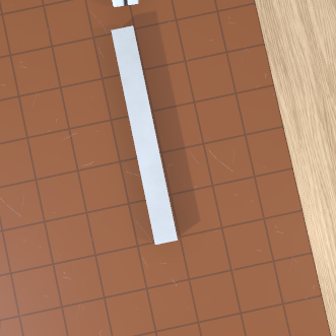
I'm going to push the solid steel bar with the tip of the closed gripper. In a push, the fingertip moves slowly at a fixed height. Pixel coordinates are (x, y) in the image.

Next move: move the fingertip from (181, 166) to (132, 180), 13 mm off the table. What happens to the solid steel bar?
It slides, and turns clockwise by about 25° (seen from above).
